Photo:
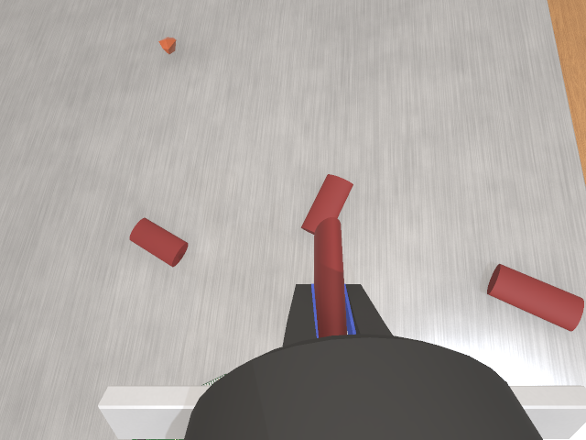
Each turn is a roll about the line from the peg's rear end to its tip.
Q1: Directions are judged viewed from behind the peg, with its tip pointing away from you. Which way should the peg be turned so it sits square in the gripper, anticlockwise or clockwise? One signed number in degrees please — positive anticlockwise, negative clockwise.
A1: +7
